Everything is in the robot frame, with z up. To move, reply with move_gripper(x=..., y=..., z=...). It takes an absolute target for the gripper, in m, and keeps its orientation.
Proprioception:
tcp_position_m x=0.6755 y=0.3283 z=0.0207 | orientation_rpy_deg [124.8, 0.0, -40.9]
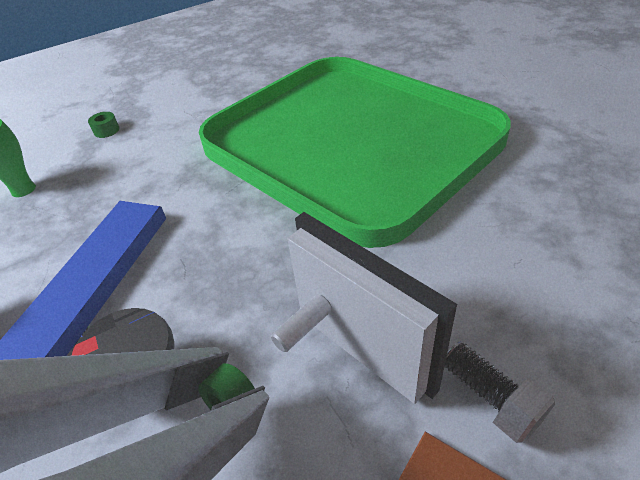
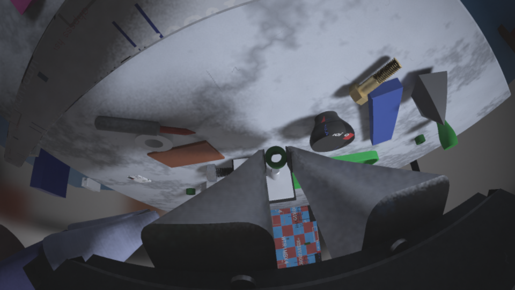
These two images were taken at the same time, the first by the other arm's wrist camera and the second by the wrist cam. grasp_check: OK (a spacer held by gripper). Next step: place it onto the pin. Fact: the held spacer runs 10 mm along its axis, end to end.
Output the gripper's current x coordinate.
0.6755 m
